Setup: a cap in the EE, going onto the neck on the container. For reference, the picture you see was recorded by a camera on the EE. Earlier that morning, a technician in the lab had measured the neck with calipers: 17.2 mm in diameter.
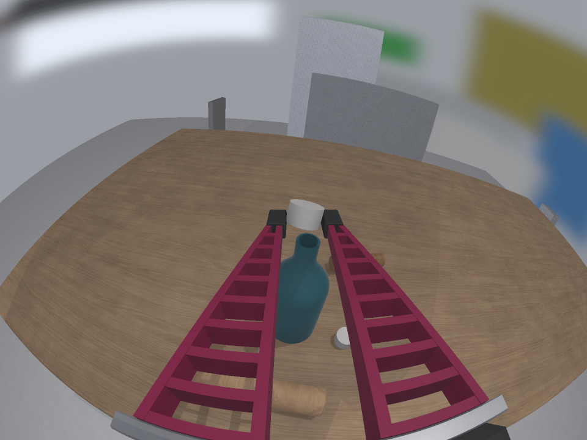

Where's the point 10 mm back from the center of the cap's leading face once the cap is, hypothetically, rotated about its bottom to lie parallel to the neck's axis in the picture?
[304, 210]
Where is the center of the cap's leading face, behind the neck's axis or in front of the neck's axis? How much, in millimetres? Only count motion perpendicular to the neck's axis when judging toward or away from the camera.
in front, 9 mm
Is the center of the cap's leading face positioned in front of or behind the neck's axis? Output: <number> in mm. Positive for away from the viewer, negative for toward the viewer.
-9
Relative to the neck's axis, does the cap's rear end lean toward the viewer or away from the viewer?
away
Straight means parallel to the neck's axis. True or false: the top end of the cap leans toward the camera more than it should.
False
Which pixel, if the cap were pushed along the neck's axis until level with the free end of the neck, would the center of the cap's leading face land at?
[298, 248]
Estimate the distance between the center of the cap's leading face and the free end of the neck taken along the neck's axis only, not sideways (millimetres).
21 mm
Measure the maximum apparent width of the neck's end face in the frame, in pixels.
25 px
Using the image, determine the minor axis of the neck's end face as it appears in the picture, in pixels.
16 px
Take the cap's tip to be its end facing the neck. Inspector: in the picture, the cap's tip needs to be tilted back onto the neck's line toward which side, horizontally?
Right
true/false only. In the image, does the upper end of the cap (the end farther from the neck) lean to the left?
false
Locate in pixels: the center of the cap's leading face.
[302, 224]
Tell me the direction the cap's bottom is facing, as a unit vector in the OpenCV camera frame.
[-0.22, 0.93, 0.28]
